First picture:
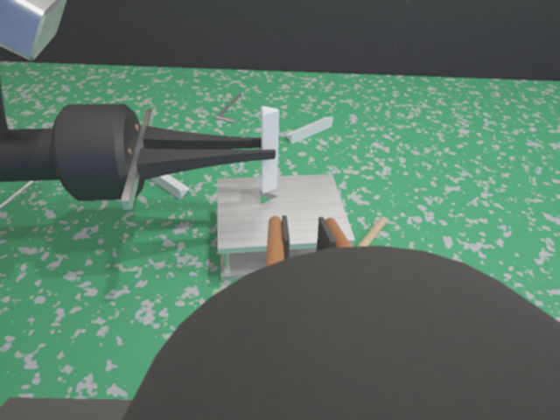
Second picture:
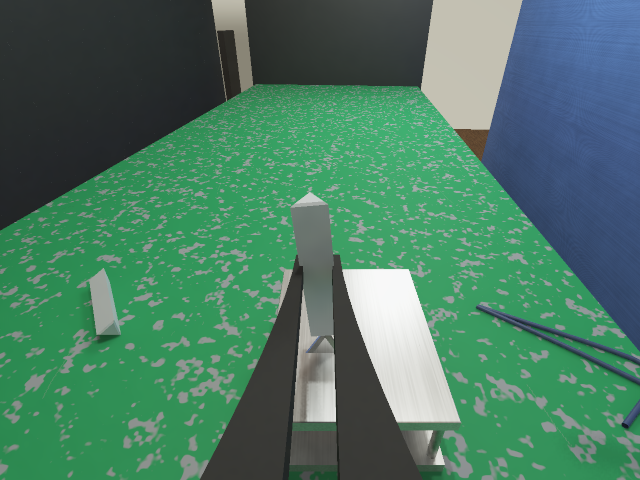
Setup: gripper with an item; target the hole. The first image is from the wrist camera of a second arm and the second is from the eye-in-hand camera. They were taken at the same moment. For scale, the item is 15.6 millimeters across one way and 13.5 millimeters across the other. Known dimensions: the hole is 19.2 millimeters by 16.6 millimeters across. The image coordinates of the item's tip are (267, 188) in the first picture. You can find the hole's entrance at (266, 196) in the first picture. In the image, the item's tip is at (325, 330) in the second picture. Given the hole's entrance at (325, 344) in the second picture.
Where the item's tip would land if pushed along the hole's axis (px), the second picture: (325, 343)
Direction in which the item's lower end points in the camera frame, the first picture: [-0.03, 0.77, 0.64]
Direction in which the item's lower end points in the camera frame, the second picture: [0.09, 0.83, 0.56]
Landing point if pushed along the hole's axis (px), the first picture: (266, 196)
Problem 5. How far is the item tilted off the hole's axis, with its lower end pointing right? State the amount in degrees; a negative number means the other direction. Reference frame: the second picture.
5
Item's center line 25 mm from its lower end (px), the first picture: (267, 165)
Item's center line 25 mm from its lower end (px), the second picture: (321, 295)
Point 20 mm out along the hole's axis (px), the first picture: (266, 180)
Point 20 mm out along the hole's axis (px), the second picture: (325, 317)
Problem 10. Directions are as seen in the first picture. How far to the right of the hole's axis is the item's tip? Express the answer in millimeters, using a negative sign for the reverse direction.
0.7
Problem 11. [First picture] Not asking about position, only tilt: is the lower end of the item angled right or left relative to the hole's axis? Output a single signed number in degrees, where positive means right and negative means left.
1
